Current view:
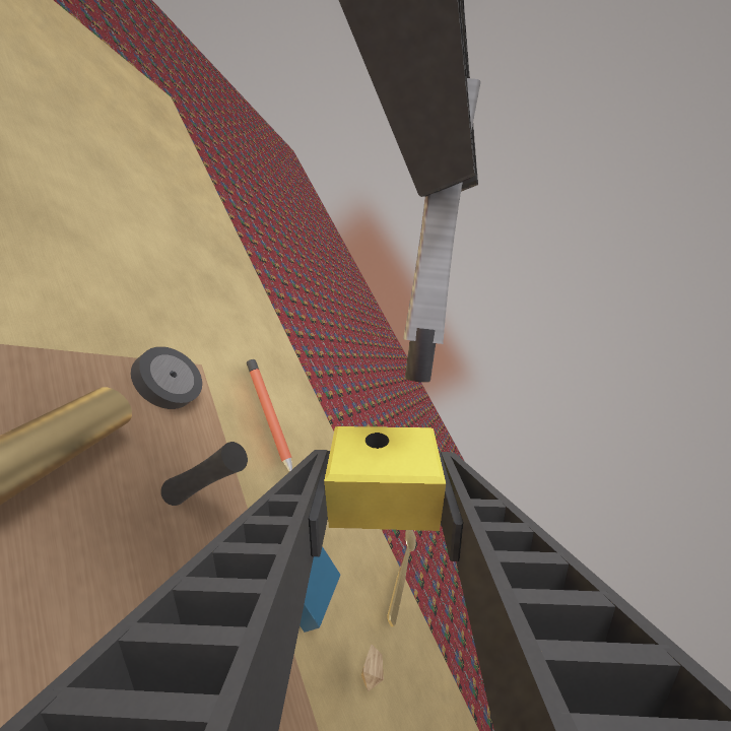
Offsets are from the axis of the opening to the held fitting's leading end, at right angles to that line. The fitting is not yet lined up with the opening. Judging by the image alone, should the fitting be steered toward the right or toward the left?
Toward the left

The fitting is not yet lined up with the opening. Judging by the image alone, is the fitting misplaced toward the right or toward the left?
Toward the right

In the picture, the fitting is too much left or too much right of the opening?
Too much right

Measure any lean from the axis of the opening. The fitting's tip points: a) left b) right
a

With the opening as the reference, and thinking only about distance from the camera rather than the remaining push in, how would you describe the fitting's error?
Closer to the camera than the target

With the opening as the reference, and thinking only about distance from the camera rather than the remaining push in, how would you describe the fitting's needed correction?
Further from the camera

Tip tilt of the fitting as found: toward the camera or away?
As found, the tip is tilted 19° toward the camera.
